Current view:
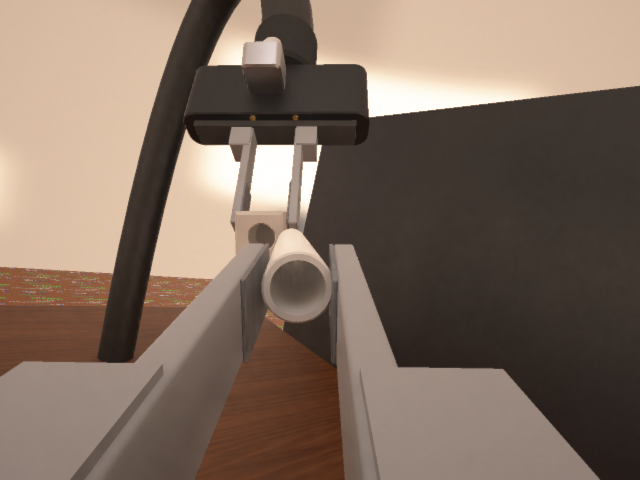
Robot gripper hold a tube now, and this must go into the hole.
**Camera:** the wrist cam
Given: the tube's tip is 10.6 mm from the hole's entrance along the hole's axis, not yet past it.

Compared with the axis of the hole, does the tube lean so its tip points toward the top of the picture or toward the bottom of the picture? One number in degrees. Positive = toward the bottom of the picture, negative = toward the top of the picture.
1

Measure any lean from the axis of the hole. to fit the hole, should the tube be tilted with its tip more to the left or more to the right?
right

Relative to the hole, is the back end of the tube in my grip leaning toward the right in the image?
Yes

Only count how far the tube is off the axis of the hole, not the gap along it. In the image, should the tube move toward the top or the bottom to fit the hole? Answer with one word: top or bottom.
top

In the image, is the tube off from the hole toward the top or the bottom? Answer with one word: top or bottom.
bottom

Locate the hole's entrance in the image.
(261, 237)

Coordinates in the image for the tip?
(291, 242)

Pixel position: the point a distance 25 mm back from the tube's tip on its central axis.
(291, 246)

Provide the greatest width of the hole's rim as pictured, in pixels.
27

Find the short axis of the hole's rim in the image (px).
27

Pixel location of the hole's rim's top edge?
(261, 224)

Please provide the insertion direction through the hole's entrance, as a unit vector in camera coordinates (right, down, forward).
[0.05, -0.09, 0.99]

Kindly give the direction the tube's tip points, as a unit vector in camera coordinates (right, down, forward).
[-0.08, -0.06, 0.99]

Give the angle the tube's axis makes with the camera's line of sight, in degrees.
4

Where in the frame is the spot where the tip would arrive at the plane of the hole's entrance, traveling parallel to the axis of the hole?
(293, 240)

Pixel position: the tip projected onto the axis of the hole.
(257, 239)

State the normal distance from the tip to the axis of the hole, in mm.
20.8
